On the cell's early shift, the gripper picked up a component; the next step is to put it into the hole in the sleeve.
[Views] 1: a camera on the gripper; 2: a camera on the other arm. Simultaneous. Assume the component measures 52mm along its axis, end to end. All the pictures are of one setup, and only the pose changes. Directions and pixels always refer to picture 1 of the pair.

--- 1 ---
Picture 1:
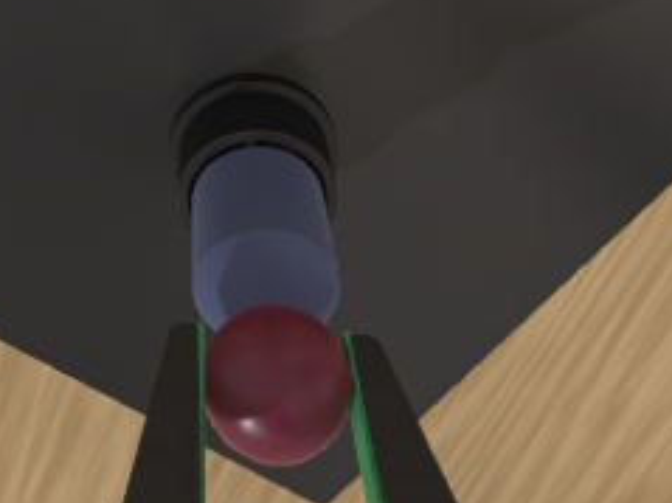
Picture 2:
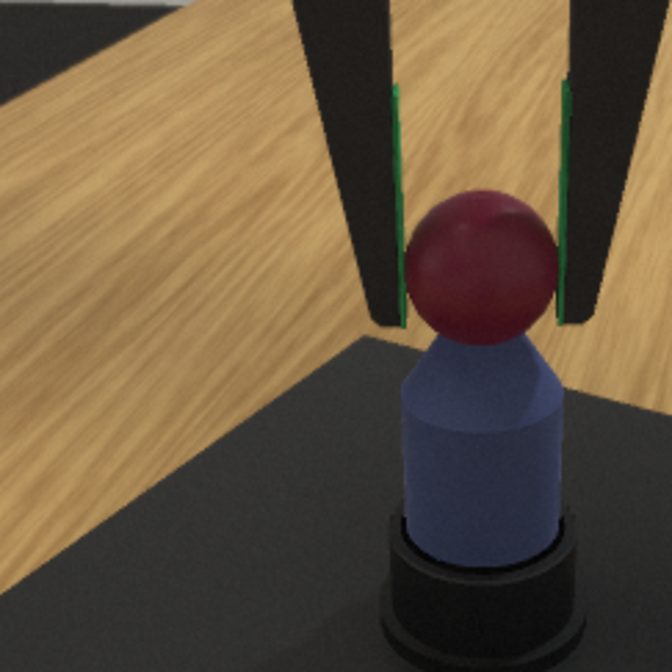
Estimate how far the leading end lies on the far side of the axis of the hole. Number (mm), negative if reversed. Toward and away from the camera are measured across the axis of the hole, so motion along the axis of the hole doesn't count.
0.0
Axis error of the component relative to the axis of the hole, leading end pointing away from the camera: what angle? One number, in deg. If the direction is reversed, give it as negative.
0
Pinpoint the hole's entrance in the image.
[257, 200]

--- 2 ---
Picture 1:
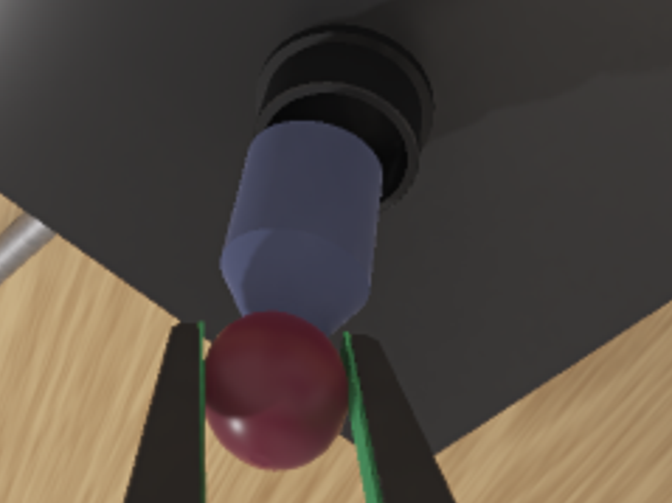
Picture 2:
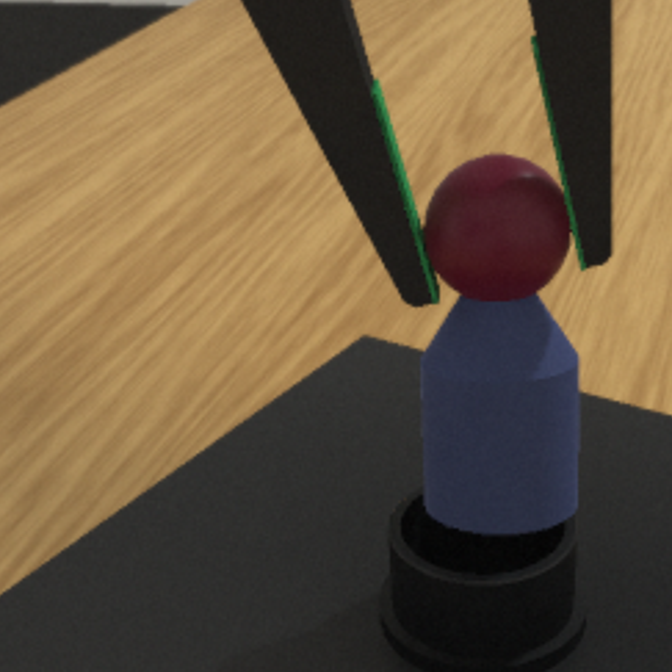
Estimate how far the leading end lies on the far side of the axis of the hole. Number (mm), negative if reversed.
1.7
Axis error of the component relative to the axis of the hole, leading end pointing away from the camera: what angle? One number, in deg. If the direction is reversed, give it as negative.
-11
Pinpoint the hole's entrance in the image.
[333, 154]

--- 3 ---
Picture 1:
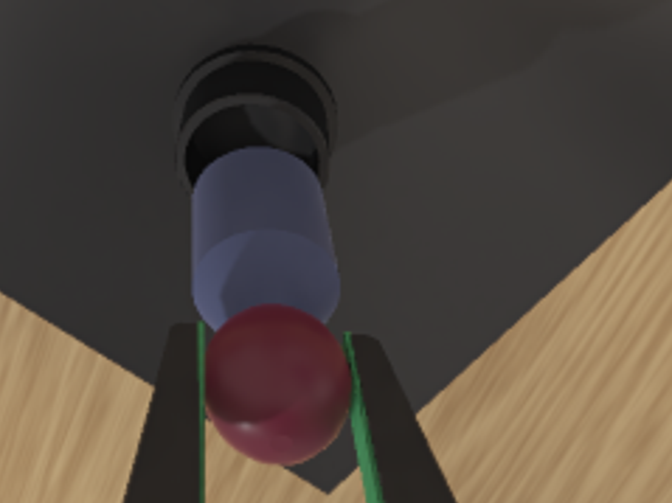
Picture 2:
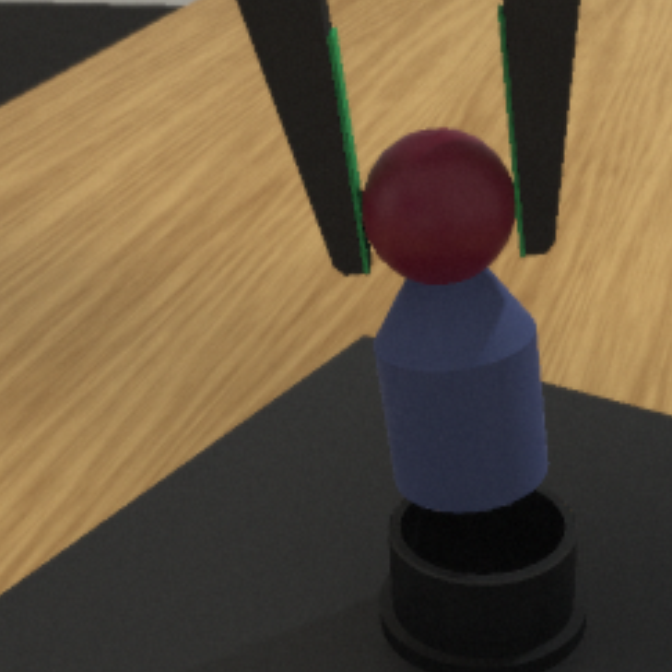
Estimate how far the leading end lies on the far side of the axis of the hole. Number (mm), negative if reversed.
2.8
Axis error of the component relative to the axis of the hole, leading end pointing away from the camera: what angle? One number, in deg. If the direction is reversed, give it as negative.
-2
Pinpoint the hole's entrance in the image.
[251, 163]

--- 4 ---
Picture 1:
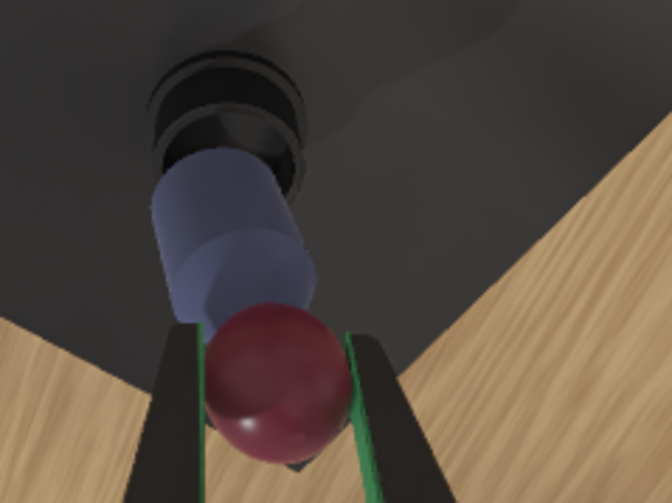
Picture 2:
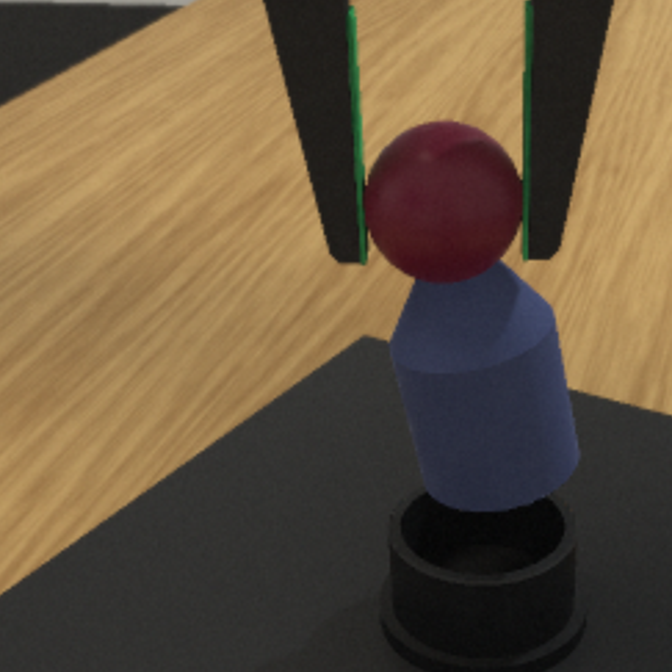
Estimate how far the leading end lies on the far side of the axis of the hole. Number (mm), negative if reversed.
-0.5
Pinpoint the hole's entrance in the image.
[228, 169]

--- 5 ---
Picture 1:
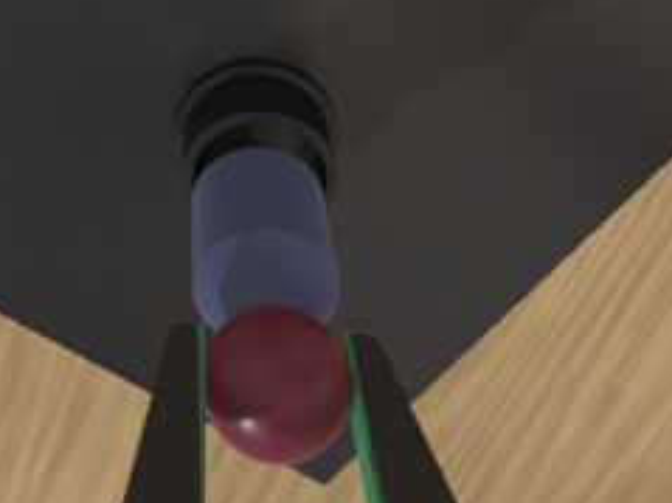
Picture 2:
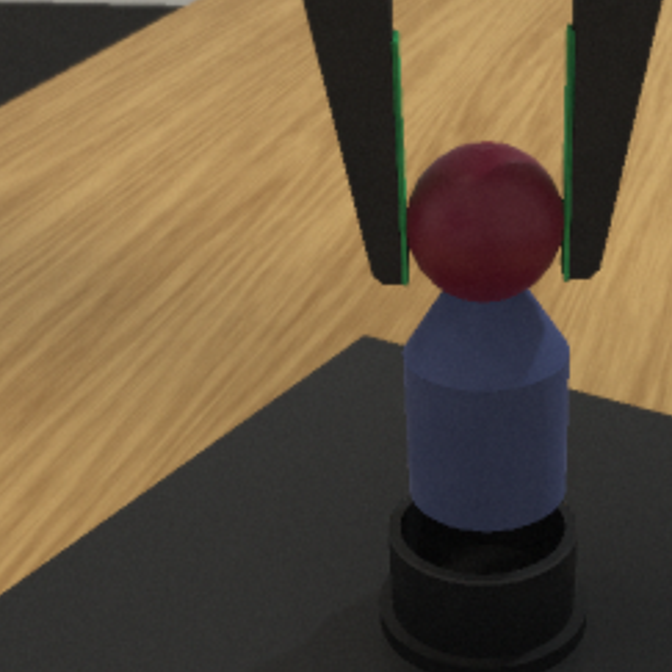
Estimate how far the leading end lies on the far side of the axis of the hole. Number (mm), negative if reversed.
-0.3
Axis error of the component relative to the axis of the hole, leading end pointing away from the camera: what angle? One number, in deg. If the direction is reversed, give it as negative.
0
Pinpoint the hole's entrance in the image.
[259, 179]

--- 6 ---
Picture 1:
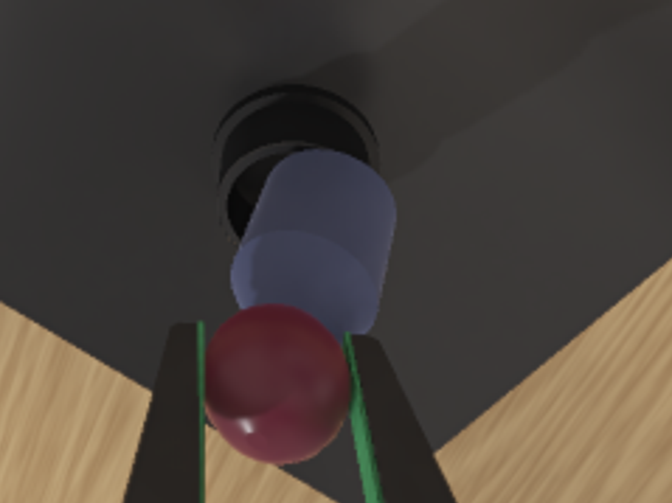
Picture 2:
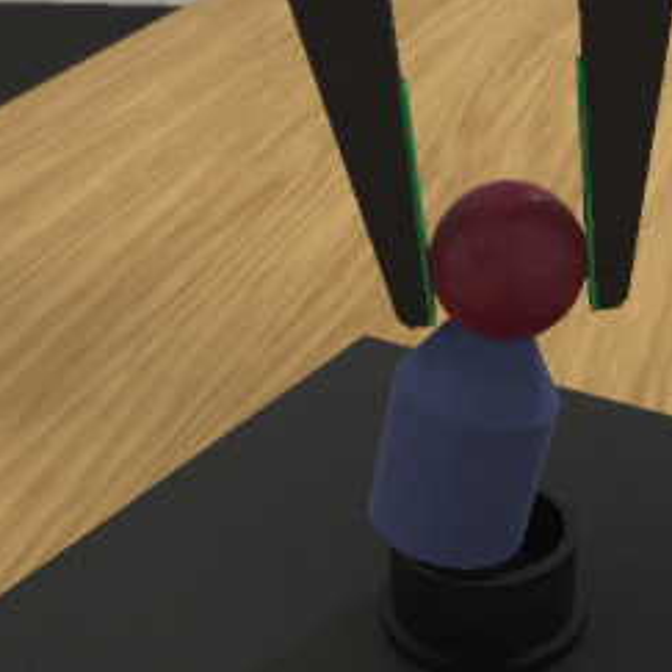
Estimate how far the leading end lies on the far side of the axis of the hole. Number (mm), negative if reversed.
-4.0
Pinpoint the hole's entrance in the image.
[295, 209]
